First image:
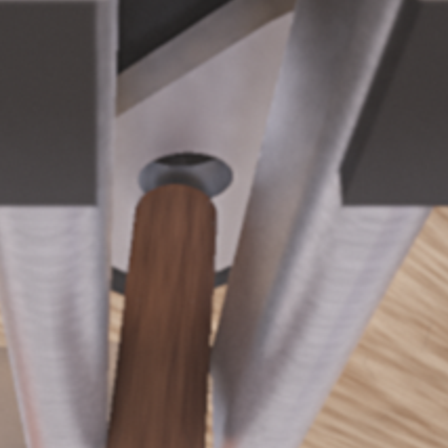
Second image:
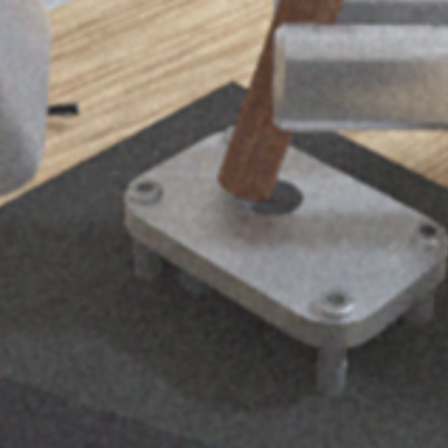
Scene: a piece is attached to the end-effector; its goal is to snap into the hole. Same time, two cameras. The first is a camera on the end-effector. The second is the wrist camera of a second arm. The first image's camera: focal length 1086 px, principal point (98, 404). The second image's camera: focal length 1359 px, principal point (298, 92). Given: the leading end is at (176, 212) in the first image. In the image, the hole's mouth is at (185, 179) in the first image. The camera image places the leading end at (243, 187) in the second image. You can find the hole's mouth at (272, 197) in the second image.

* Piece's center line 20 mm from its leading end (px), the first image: (166, 327)
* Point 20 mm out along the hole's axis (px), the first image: (190, 323)
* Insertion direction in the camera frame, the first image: [0.00, -0.94, 0.35]
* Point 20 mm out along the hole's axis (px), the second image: (275, 108)
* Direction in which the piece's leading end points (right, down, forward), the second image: [-0.32, 0.86, 0.40]
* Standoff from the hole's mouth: 1.6 mm
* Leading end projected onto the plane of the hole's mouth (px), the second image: (243, 194)
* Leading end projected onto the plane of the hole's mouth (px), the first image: (175, 202)
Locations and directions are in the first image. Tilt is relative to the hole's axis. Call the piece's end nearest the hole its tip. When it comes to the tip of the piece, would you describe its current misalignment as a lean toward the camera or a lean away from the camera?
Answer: Away
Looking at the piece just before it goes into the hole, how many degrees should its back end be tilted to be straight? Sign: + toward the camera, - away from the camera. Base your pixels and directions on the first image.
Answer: -17°
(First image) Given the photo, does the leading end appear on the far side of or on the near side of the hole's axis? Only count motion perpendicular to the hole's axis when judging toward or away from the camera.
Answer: Far side
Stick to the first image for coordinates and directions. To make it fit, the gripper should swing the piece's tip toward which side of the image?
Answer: Left
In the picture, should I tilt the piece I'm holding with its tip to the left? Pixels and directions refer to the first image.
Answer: Yes
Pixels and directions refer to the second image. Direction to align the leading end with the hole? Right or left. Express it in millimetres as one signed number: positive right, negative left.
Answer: 5.6
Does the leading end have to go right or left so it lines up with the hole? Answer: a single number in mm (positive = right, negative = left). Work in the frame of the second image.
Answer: 5.6
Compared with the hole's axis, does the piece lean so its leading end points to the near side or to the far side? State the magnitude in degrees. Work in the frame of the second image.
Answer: Near side, 7°
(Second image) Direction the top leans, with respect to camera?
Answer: Away from the camera.
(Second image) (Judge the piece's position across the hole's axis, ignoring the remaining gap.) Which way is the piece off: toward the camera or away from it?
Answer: Away from the camera, 0.7 mm.
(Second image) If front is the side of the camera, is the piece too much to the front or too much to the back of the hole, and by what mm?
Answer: Too much to the back, 0.7 mm.
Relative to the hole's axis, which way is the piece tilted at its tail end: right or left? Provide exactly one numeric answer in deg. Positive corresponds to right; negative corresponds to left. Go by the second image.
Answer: 17
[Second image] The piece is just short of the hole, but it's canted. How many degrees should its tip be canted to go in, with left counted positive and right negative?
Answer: -17°
